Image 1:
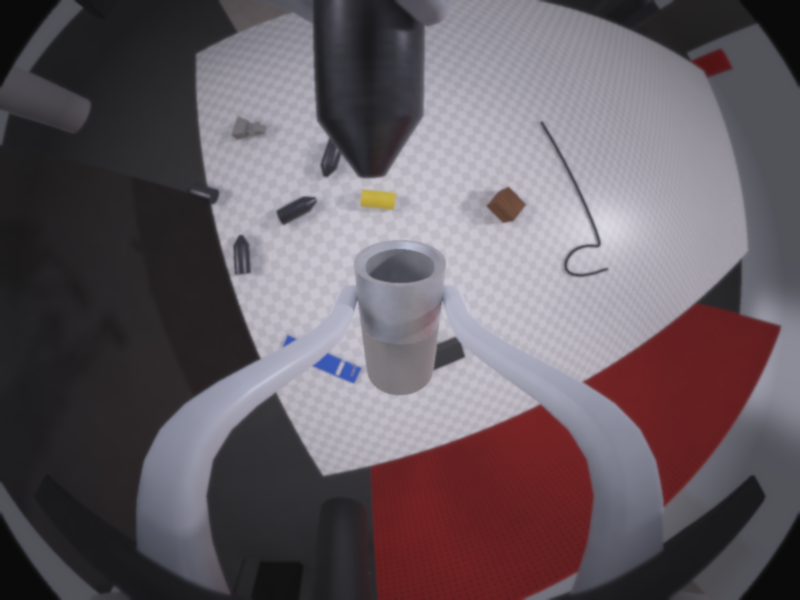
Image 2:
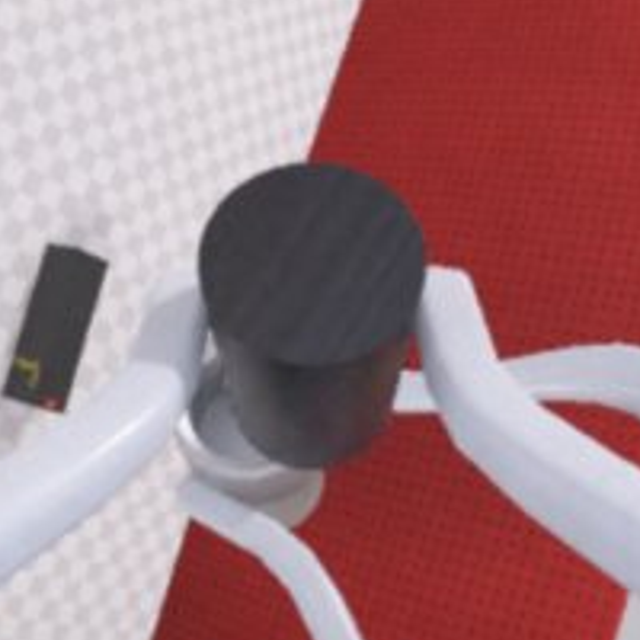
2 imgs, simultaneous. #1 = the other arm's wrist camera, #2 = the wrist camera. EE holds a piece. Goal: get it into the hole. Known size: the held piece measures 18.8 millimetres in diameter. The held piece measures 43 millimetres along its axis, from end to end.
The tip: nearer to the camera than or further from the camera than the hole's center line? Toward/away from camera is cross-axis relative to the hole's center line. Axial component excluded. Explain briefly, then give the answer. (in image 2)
Image 2: tip at (311, 421), hole at (246, 400)
Image 1: tip at (372, 175), hole at (400, 259)
Let g be the gap along the axis, d the offset away from image 2's camera, and s the offset to the right in image 2
s ≈ 8.7 mm
In image 2 it looks -4.3 mm out along the axis: 0.34 g + 0.94 d - 0.09 s = -4.3
In image 1 it looks 16.0 mm out along the axis: 0.87 g + 0.31 d - 0.39 s = 16.0
Solving: g = 27.1 mm, d = -13.6 mm
Answer: nearer
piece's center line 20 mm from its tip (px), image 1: (369, 70)
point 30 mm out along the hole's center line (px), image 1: (400, 149)
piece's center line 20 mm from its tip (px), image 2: (311, 362)
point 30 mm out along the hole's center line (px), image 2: (230, 322)
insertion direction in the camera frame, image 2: [-0.01, 0.41, 0.91]
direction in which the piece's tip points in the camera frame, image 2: [-0.01, 0.41, 0.91]
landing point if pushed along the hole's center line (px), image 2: (311, 475)
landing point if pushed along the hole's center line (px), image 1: (377, 292)
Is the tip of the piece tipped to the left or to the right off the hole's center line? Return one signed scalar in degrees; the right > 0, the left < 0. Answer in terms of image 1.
0
